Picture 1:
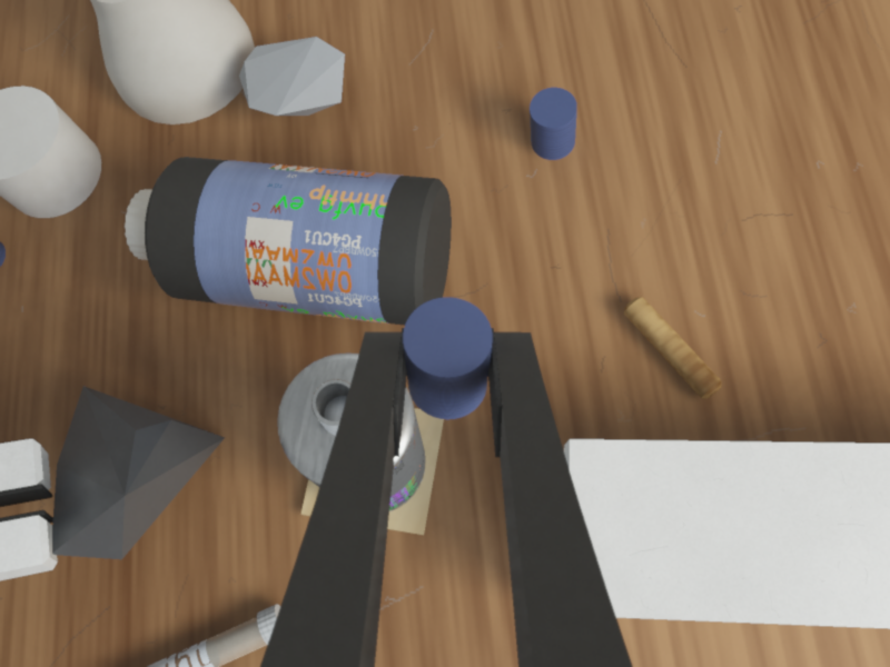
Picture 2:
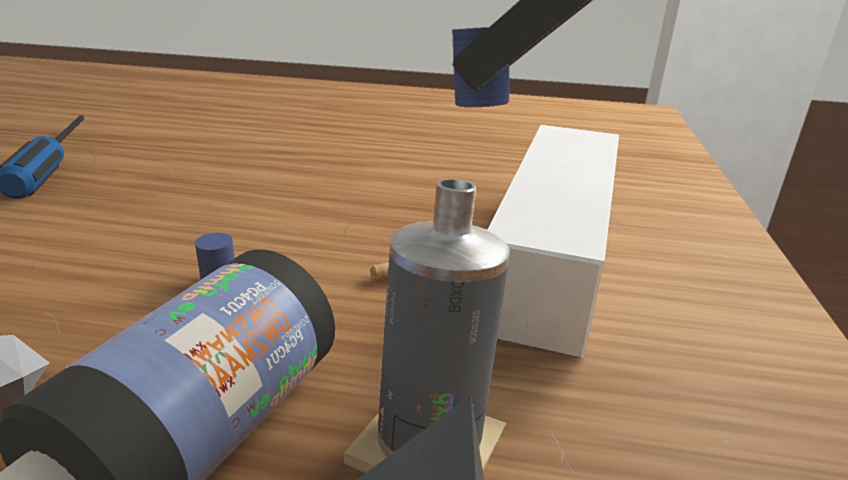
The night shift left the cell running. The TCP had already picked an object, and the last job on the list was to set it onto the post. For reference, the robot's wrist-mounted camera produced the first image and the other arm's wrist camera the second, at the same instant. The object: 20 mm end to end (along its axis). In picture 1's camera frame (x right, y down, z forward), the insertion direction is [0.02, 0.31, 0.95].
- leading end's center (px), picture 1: [447, 382]
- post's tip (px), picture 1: [335, 402]
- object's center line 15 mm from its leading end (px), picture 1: [447, 349]
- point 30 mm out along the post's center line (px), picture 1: [310, 363]
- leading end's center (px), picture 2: [482, 103]
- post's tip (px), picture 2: [456, 184]
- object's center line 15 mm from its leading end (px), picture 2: [480, 47]
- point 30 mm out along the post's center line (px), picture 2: [469, 62]
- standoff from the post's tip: 16.7 mm
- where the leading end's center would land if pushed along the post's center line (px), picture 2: [475, 162]
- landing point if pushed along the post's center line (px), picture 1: [448, 402]
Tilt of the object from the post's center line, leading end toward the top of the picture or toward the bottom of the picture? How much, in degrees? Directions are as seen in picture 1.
9° down
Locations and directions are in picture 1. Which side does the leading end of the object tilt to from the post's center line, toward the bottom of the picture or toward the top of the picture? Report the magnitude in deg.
9° down
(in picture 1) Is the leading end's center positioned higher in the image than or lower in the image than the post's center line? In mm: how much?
0.3 mm lower
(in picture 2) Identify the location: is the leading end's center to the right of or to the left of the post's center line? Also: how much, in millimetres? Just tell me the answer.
4.4 mm right
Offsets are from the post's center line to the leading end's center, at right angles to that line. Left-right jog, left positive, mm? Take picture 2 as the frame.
4.4 mm
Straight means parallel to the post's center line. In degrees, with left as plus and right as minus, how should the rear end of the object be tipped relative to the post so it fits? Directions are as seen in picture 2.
-8°
